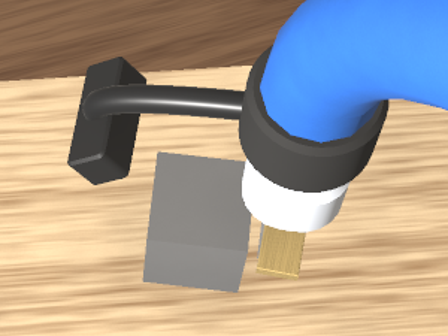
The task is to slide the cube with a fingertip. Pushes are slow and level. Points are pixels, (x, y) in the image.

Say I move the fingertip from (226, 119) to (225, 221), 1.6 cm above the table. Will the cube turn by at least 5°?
Yes.
